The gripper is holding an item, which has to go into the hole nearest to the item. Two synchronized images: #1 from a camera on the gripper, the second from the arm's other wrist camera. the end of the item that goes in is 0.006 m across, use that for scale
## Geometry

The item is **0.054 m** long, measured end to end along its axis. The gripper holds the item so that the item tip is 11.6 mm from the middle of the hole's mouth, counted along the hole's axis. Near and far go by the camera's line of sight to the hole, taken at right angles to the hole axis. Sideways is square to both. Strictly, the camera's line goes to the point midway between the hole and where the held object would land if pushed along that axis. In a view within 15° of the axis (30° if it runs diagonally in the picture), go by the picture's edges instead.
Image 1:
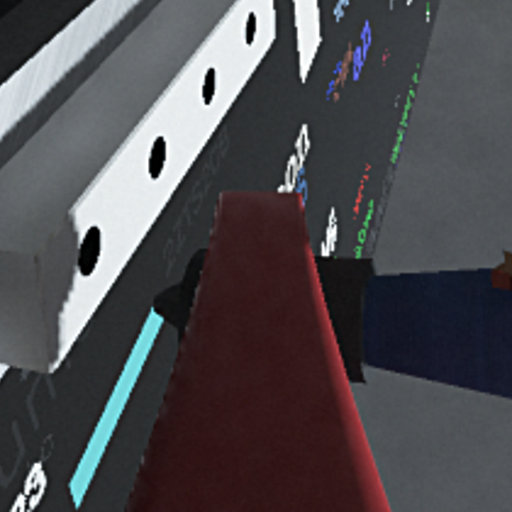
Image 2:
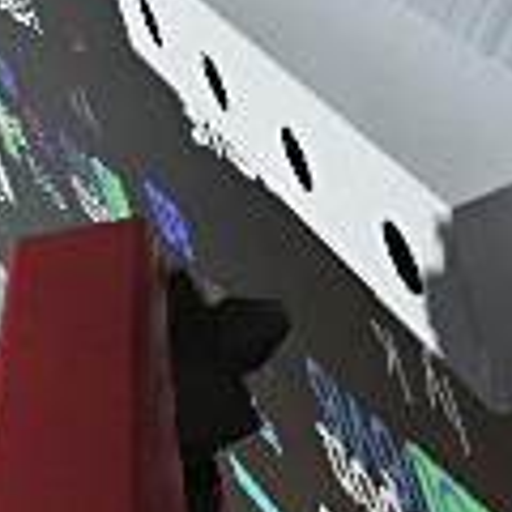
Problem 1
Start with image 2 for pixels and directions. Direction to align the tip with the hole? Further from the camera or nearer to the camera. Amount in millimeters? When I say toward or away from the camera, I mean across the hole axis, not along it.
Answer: Further, 5.2 mm
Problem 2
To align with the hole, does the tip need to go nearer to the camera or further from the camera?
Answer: Further
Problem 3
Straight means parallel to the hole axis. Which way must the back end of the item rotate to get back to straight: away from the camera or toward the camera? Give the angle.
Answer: Toward the camera, 4°
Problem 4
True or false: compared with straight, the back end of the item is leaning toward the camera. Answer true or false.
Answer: false
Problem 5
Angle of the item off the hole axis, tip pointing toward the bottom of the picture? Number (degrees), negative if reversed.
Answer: -4
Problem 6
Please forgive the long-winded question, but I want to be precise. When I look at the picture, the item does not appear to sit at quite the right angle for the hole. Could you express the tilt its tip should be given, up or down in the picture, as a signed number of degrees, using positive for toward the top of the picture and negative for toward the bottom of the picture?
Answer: -4°
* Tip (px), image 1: (157, 302)
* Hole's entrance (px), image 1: (90, 251)
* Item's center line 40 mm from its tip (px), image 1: (471, 328)
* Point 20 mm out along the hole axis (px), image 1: (229, 274)
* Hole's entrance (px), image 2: (402, 258)
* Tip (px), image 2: (285, 312)
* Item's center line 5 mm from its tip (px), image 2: (227, 341)
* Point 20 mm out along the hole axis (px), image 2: (174, 351)
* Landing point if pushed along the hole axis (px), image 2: (421, 256)
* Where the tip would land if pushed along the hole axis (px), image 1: (75, 288)
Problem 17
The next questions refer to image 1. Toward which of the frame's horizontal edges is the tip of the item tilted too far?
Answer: Toward the bottom edge
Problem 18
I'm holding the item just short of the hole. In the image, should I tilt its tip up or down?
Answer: Up
